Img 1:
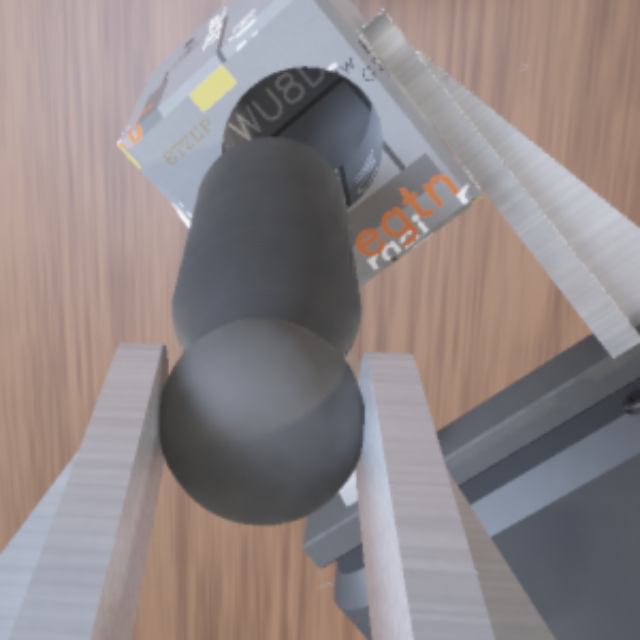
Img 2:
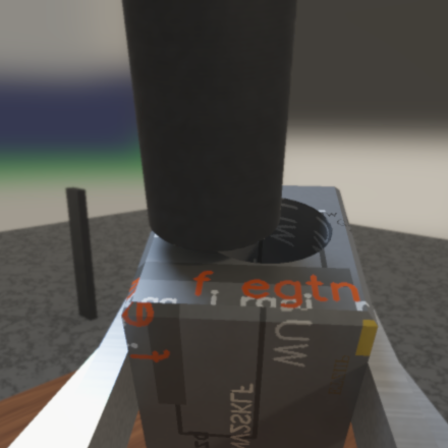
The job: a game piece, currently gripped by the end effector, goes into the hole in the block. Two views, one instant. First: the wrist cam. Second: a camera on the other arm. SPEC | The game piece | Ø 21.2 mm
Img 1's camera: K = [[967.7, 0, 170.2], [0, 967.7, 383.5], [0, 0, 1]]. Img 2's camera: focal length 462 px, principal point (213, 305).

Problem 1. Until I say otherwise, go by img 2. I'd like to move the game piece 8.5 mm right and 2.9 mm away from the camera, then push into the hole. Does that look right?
Yes. It's already straight, so go ahead.
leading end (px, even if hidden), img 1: (269, 209)
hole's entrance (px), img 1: (301, 148)
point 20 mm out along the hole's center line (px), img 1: (306, 196)
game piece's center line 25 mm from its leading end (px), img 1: (266, 281)
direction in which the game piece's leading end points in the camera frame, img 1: [0.10, -0.50, 0.86]
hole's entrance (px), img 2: (265, 226)
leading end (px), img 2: (214, 218)
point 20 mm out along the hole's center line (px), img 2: (273, 103)
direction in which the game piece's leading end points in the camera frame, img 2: [0.02, 0.78, 0.63]
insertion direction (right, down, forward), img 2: [0.02, 0.77, 0.64]
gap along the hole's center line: 3.0 mm
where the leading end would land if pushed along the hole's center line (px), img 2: (214, 234)
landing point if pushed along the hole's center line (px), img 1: (270, 202)
